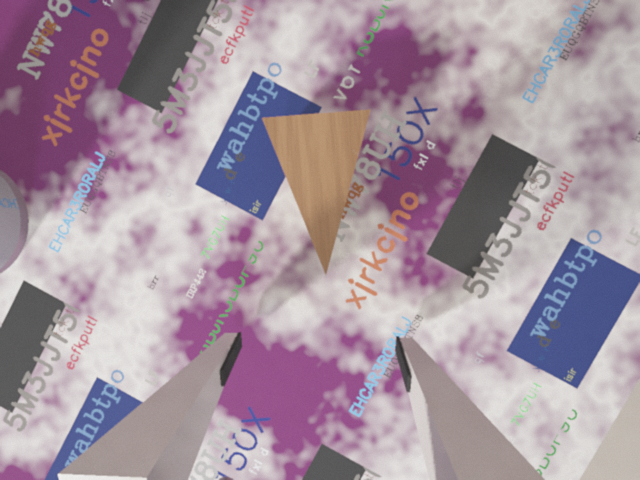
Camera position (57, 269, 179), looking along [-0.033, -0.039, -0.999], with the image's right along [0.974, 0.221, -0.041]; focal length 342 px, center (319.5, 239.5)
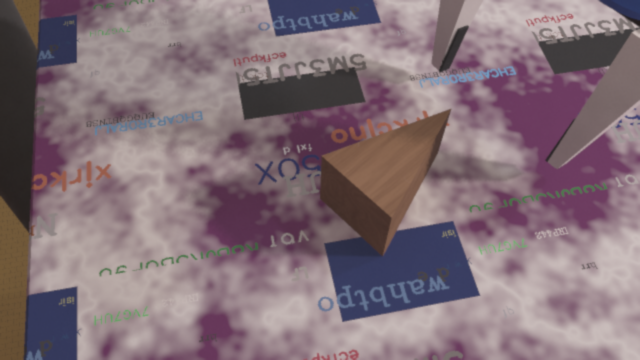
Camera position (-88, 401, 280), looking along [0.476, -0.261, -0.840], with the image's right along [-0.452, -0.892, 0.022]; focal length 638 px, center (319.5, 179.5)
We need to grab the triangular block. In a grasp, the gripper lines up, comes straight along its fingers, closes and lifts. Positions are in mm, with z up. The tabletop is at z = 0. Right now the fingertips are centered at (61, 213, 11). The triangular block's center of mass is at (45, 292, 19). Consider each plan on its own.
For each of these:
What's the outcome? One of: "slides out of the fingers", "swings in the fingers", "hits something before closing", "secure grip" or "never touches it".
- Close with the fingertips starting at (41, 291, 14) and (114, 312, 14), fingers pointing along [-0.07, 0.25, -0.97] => hits something before closing
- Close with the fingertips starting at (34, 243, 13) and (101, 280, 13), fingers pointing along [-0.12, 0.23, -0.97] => secure grip
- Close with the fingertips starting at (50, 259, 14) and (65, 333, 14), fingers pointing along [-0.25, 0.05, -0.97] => hits something before closing
